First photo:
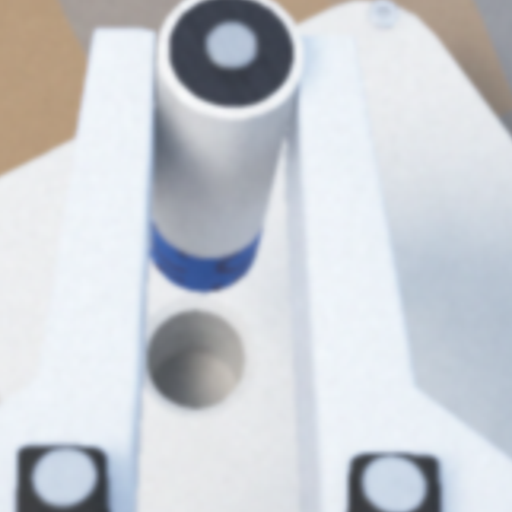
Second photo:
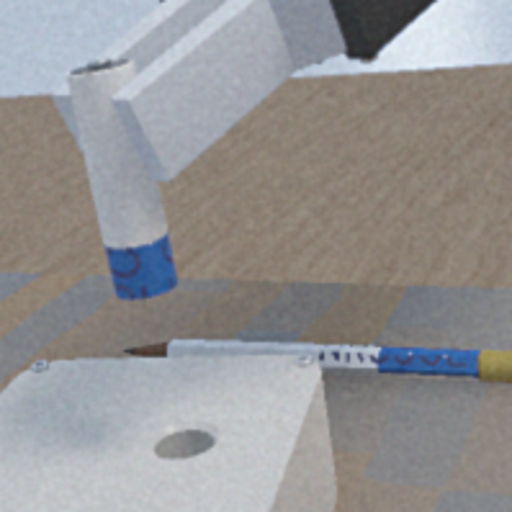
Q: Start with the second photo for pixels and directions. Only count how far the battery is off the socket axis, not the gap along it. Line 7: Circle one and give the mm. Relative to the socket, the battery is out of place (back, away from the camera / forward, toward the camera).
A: Forward, toward the camera, 1 mm

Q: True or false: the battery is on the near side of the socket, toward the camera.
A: True

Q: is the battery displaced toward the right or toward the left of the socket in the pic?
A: toward the left

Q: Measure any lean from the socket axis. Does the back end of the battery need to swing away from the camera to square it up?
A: No

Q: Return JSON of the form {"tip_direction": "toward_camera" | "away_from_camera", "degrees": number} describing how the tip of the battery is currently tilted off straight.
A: {"tip_direction": "toward_camera", "degrees": 2}

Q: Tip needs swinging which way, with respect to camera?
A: Away from the camera.
